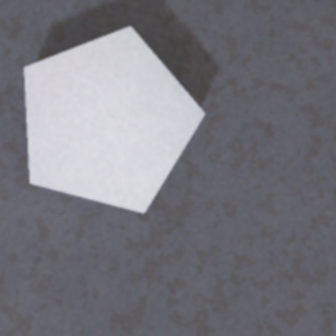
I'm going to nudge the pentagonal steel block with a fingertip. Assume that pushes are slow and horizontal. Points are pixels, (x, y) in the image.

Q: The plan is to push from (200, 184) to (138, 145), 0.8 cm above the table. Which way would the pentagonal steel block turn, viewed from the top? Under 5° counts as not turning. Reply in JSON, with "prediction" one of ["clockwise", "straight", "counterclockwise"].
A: {"prediction": "straight"}
